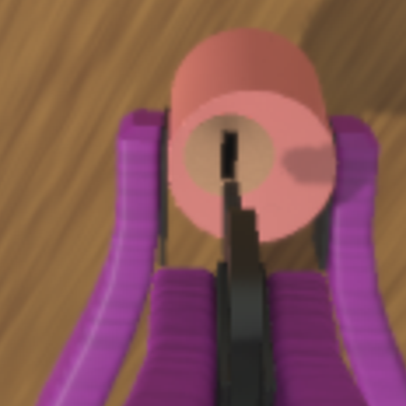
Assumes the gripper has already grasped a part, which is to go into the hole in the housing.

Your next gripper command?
It's lined up and straight, so push it straight in.
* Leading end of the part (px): (230, 189)
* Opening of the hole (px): (229, 155)
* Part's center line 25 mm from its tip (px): (235, 273)
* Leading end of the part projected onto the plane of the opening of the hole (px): (229, 155)
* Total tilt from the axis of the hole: 0 deg
